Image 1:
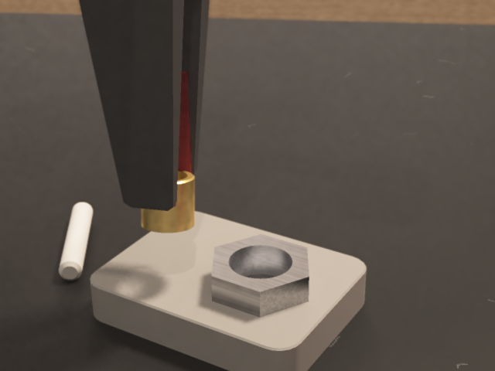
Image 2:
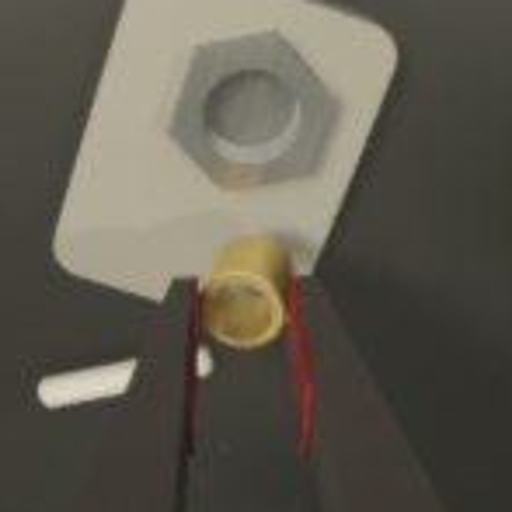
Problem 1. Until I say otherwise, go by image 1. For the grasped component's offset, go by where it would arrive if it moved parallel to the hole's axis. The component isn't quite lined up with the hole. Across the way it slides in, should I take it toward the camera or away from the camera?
toward
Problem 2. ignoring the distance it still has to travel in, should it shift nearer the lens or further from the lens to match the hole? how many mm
nearer the lens, 6.5 mm
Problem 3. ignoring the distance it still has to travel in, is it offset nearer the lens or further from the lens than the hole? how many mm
further from the lens, 6.5 mm
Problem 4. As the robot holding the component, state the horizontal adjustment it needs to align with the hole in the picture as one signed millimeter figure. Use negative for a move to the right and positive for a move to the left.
-26.2 mm
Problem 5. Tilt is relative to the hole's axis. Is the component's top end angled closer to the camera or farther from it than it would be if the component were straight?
It's angled farther from the camera.
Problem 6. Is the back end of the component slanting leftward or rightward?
It slants rightward.
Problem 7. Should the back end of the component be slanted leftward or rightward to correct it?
It should be slanted leftward.
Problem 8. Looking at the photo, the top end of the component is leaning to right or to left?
right
